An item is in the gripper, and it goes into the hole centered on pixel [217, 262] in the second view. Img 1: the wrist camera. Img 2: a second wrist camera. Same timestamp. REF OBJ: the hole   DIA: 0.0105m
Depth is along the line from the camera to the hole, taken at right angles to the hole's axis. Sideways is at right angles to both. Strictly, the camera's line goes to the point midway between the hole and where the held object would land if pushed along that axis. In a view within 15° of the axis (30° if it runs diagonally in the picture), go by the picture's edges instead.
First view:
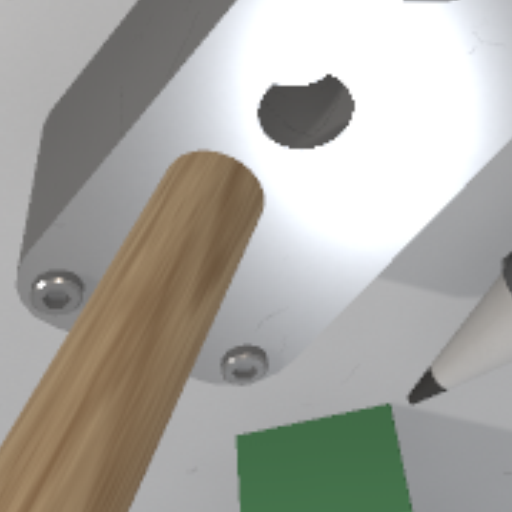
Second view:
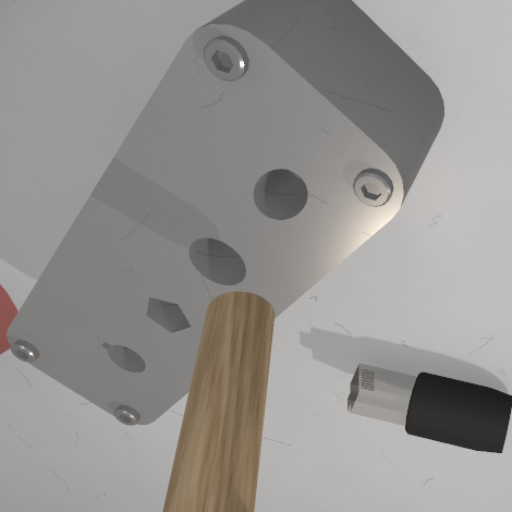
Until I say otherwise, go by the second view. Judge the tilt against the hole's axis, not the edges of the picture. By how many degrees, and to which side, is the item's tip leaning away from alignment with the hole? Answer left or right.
17.9 degrees, left

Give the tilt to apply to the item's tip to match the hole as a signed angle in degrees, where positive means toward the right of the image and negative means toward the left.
+17.9°

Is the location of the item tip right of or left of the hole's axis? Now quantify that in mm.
Right, 8 mm

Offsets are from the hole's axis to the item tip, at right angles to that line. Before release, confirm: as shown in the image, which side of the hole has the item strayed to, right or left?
Right
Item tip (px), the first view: [214, 192]
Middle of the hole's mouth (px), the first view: [306, 111]
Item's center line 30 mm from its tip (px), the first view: [78, 452]
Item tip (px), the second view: [241, 314]
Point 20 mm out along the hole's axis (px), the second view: [149, 345]
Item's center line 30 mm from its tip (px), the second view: [212, 496]
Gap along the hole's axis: 11 mm
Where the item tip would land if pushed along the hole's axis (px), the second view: [272, 270]
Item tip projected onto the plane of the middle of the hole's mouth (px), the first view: [211, 124]
